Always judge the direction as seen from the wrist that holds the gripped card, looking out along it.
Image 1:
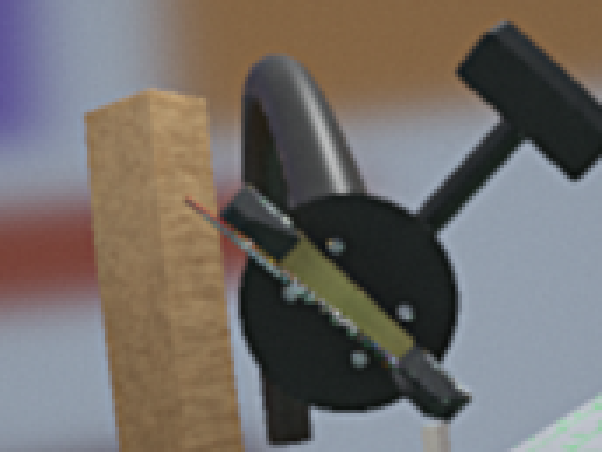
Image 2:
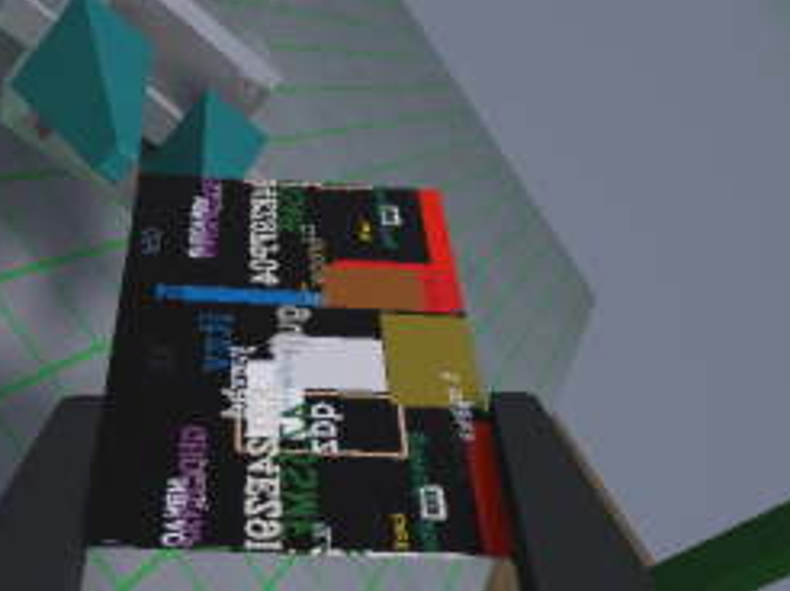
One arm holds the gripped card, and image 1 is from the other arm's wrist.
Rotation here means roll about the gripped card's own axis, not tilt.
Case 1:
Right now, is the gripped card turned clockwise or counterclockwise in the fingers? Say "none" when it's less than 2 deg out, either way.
clockwise
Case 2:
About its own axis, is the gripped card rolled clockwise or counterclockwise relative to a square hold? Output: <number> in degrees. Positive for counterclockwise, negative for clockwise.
-5
